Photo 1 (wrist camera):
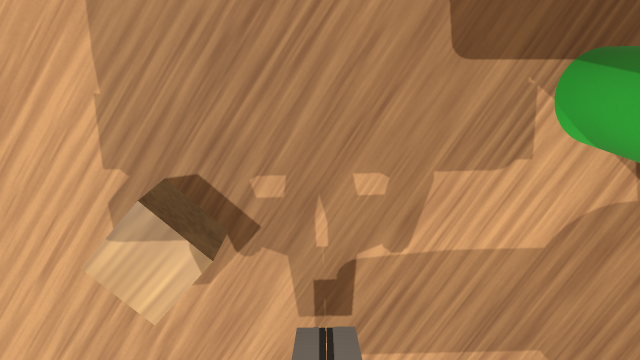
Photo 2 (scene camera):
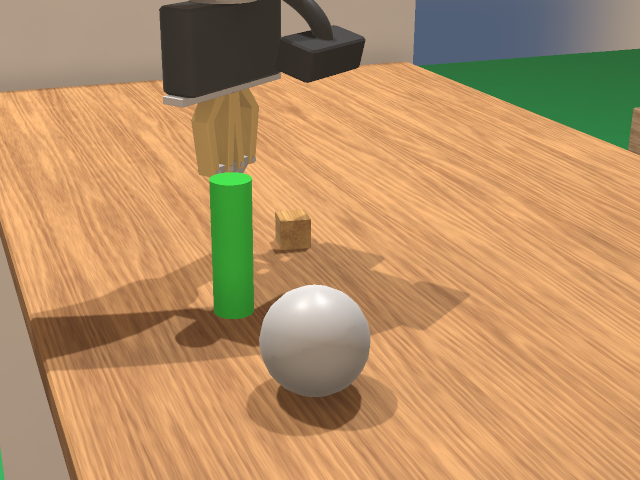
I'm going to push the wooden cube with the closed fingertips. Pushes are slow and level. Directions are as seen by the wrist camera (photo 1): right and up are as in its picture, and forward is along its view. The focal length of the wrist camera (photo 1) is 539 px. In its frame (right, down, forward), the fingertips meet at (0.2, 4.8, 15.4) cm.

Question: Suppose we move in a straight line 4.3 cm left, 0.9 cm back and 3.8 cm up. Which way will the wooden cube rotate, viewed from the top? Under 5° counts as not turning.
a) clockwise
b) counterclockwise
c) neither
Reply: b

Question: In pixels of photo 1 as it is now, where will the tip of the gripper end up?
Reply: (166, 214)
